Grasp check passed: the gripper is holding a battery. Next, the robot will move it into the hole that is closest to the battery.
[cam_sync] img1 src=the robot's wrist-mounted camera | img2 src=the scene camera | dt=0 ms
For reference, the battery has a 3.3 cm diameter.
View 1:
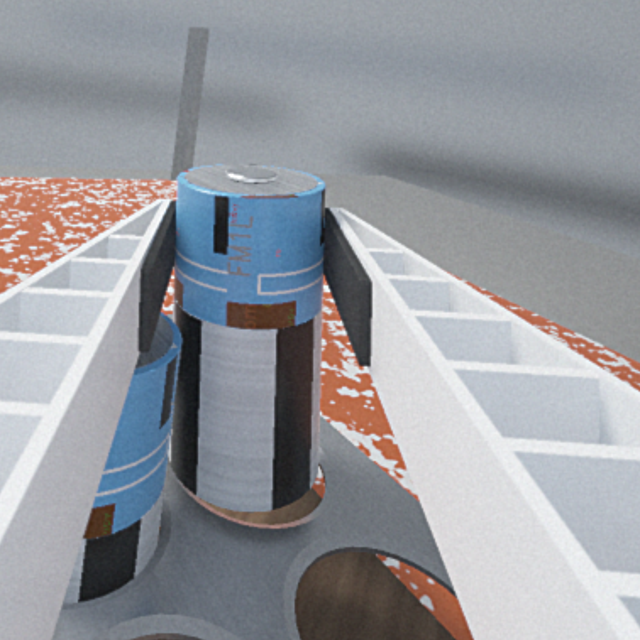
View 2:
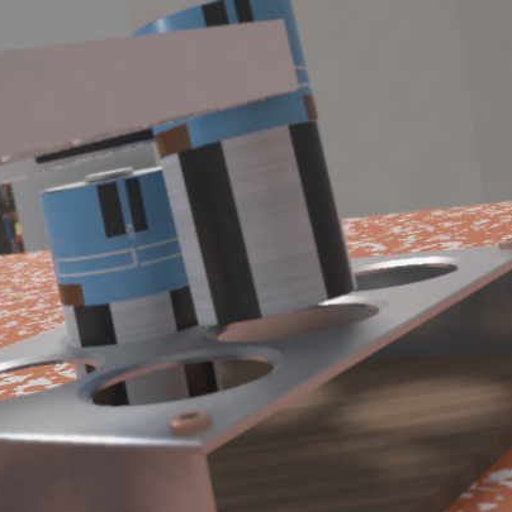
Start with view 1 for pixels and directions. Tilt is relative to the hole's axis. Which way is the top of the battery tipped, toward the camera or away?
toward
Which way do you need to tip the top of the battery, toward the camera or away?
away
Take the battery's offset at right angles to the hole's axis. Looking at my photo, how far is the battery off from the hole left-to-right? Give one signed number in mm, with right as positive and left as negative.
-1.9 mm
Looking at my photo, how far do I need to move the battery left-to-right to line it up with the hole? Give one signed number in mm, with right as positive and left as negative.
+1.9 mm
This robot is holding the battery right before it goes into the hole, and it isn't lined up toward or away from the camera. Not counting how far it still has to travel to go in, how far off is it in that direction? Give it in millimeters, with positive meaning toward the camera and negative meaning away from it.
+2.8 mm
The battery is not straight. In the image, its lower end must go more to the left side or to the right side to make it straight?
left
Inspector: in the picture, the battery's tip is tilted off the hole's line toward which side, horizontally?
Right
